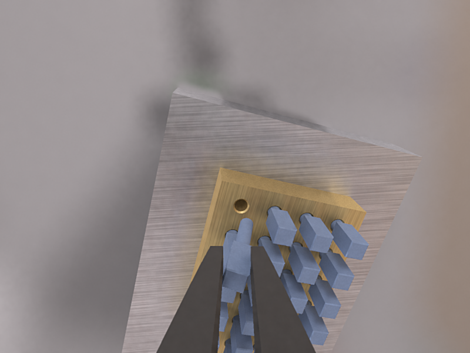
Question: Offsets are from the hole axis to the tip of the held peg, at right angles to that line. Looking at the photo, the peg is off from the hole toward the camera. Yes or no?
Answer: No

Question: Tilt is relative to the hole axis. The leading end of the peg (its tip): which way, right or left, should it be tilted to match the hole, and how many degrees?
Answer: Left, 12.3°
